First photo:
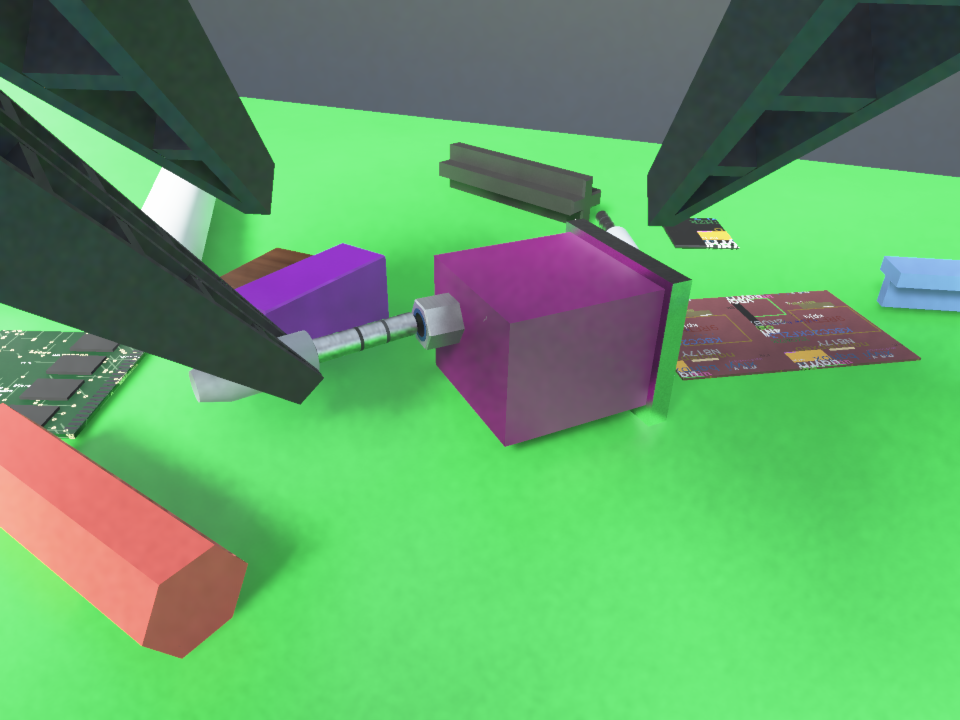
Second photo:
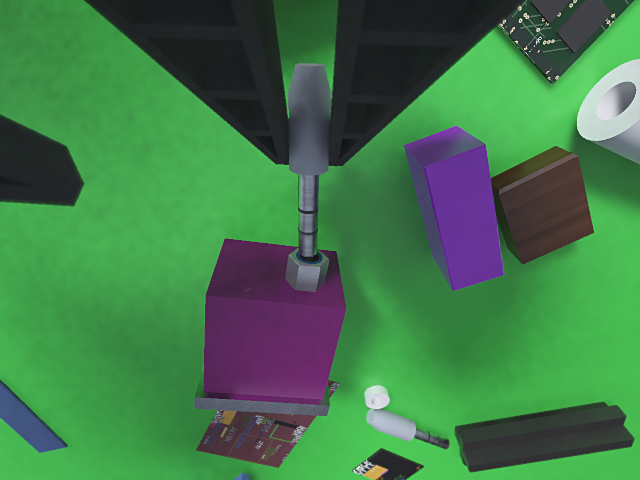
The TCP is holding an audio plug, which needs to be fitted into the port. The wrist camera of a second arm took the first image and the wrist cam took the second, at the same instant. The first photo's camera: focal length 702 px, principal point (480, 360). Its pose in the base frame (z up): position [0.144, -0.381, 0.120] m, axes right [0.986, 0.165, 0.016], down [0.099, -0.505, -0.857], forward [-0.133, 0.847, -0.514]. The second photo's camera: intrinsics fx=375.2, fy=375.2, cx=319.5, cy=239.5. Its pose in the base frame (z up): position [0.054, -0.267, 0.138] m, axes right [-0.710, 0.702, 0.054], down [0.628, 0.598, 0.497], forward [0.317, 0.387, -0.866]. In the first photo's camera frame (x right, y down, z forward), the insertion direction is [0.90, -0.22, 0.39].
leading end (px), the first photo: (414, 322)
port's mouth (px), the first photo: (419, 324)
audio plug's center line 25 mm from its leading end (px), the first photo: (328, 347)
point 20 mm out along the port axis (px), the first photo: (349, 339)
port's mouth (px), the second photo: (309, 256)
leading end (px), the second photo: (307, 254)
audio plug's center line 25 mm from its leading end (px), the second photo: (308, 184)
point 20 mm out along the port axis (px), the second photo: (318, 203)
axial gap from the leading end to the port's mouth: 1.9 mm
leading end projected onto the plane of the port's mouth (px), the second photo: (306, 258)
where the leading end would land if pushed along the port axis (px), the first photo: (420, 321)
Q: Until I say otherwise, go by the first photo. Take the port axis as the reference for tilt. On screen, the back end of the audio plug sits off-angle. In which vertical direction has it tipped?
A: Down
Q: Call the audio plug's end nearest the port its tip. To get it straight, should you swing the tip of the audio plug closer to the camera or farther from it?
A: closer
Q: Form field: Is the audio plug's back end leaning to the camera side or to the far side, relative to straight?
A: The back end leans 7° to the camera side.
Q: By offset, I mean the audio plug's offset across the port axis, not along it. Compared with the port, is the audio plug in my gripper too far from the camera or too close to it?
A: It's too close to the camera.
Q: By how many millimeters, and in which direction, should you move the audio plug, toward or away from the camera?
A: 1.6 mm away from the camera
